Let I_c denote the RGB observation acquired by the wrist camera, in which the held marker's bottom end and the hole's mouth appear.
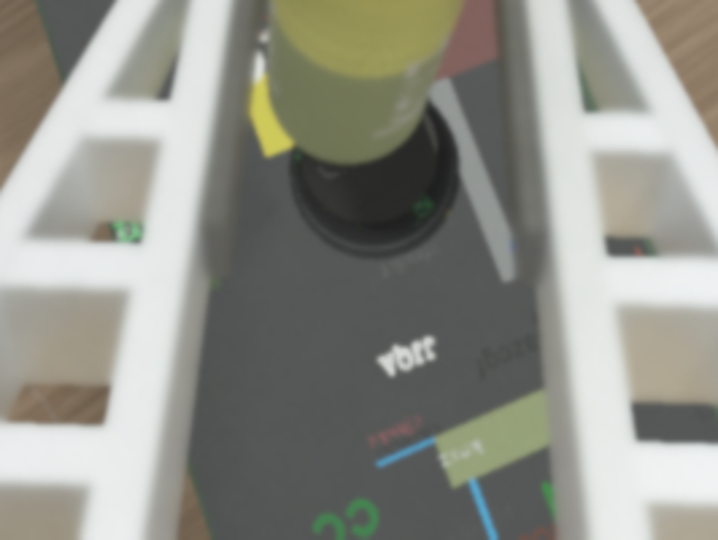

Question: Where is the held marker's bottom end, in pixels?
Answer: (329, 171)

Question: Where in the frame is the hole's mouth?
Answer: (375, 168)

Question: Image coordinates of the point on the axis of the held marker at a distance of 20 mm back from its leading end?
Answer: (341, 107)

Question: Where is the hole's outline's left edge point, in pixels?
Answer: (289, 168)

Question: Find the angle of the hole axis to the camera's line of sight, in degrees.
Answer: 4

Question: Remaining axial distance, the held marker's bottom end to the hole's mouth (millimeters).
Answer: Unclear from nearly end-on: probably 14 to 30 mm. A side view would help.

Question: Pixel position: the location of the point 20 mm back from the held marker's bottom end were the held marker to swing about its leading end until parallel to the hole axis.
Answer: (326, 188)

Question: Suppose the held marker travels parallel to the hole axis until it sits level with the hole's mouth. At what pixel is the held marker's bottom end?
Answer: (331, 160)

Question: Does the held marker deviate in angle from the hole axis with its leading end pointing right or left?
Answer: left

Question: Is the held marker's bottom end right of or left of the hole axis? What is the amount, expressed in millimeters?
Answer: 4.7 mm left

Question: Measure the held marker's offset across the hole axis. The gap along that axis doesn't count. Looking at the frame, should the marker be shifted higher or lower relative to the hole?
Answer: Lower

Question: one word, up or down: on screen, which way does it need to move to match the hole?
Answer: down

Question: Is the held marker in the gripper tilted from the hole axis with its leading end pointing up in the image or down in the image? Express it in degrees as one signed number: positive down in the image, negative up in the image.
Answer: 18
